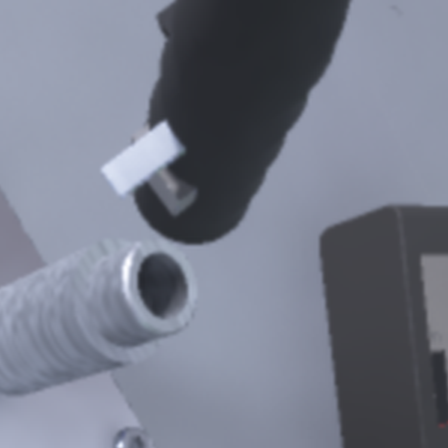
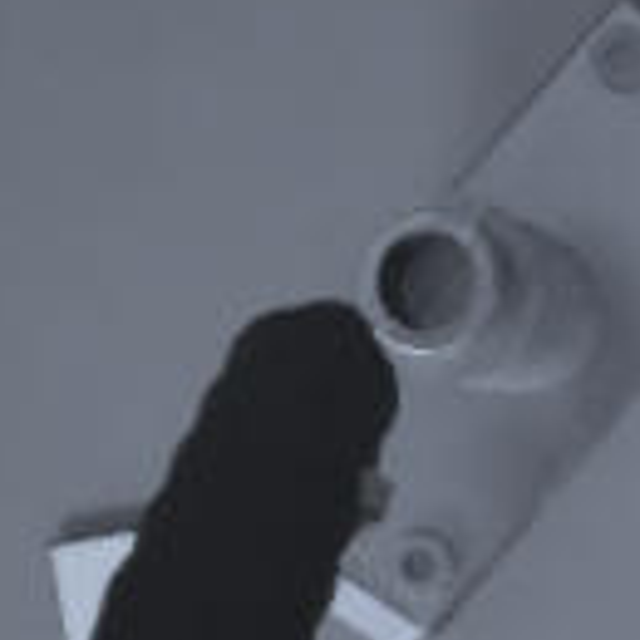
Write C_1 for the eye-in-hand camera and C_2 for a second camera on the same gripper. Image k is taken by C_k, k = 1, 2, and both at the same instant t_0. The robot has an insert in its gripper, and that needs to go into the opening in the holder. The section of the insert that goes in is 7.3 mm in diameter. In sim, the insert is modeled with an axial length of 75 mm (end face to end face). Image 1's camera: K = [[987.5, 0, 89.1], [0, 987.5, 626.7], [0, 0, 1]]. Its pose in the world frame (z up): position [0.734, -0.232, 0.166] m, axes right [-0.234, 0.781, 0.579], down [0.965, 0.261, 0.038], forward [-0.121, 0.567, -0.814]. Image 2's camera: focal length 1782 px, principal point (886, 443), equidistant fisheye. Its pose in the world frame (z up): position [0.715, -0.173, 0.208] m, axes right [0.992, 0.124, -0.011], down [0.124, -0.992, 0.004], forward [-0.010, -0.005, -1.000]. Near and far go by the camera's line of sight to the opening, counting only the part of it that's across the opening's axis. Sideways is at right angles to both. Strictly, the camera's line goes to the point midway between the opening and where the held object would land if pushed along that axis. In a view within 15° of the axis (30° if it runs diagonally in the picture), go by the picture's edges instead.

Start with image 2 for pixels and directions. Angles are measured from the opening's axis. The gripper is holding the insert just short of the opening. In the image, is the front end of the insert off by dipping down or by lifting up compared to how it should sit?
up

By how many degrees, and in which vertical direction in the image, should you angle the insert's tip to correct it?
29° down

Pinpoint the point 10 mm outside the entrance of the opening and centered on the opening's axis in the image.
(390, 268)

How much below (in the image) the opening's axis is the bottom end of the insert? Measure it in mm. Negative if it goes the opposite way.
6.2

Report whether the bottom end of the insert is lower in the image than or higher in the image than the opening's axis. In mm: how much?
lower, 6.2 mm

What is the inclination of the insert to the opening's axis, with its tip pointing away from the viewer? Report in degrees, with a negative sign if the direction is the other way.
12

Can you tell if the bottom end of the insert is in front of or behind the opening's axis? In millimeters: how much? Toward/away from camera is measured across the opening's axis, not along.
behind, 3.7 mm

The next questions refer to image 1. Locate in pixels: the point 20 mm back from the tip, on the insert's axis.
(215, 126)

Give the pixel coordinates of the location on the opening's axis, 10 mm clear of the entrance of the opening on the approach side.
(217, 265)

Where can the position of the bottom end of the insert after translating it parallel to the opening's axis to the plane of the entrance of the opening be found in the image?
(136, 231)

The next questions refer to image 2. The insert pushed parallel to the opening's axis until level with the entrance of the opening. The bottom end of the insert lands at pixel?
(364, 345)

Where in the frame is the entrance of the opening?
(425, 279)

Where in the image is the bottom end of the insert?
(331, 339)

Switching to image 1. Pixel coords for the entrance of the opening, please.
(163, 286)

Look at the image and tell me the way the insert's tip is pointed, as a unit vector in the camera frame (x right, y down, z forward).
[-0.07, -0.02, 1.00]

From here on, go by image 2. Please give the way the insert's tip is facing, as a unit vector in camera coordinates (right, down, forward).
[-0.05, -0.52, 0.85]

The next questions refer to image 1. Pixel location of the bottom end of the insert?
(181, 210)

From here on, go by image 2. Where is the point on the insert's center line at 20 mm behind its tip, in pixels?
(268, 483)
